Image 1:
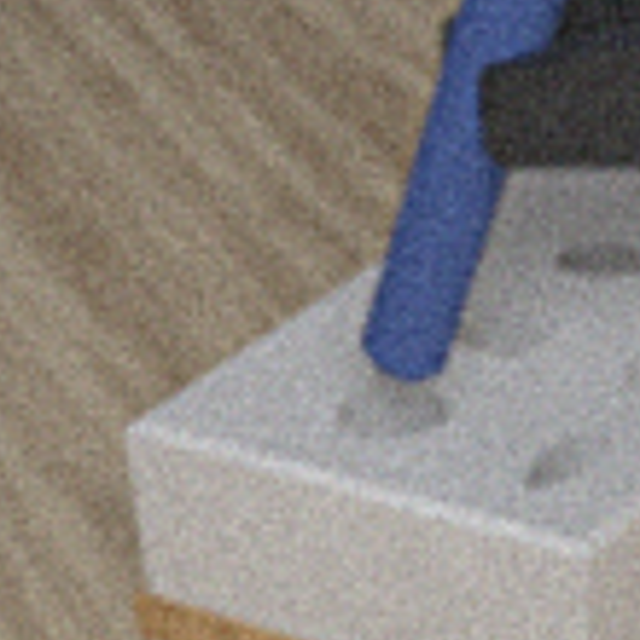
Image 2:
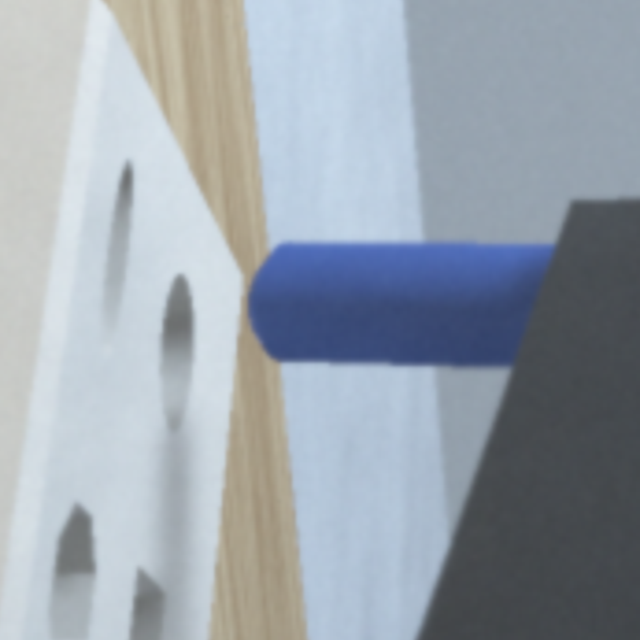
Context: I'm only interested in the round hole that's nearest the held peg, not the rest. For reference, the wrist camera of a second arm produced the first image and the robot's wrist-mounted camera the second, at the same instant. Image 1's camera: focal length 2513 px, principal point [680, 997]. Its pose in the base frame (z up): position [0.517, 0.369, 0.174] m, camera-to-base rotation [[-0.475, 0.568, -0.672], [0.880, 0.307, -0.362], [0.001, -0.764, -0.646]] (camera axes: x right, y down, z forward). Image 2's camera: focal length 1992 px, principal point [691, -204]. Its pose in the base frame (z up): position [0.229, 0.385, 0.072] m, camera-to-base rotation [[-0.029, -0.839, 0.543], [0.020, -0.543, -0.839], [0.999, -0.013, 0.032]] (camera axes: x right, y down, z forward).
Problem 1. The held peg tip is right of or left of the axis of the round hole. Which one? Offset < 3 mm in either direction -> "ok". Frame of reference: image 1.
ok

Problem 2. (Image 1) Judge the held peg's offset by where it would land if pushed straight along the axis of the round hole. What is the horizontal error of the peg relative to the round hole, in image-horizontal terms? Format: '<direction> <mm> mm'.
right 1.1 mm

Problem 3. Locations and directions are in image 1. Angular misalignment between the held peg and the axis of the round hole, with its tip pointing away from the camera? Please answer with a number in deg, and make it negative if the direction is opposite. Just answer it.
3.7

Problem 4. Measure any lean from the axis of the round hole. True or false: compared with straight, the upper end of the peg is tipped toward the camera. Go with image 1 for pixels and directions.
True

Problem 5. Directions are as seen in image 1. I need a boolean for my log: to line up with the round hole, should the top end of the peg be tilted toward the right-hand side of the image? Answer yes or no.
no

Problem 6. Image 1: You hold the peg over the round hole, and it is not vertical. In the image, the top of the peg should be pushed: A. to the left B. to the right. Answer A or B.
A

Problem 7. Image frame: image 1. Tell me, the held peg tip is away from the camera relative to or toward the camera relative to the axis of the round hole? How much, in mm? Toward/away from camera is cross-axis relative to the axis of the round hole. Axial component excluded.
toward, 4.9 mm

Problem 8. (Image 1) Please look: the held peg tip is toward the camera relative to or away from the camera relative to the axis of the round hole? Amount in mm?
toward, 4.9 mm
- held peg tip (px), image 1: [399, 366]
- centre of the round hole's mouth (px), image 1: [393, 412]
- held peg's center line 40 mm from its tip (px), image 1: [497, 51]
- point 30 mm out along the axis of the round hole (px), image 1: [373, 174]
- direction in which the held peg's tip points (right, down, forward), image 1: [-0.34, 0.71, 0.62]
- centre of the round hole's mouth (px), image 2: [177, 351]
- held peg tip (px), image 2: [267, 300]
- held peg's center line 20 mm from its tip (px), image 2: [469, 305]
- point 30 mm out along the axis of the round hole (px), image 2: [507, 344]
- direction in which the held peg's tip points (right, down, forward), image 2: [-0.95, 0.06, 0.30]
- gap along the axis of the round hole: 8.4 mm
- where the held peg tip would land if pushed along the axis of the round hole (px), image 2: [173, 302]
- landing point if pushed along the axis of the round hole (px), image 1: [404, 430]

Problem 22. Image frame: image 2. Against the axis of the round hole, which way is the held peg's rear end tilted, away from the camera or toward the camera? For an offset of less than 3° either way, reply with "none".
toward

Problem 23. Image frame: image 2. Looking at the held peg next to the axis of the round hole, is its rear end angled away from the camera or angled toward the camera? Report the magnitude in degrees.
toward, 19.5°

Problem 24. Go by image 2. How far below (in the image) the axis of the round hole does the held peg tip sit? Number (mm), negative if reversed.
-4.3

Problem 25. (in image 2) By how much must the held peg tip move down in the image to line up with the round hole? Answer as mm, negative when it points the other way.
4.3
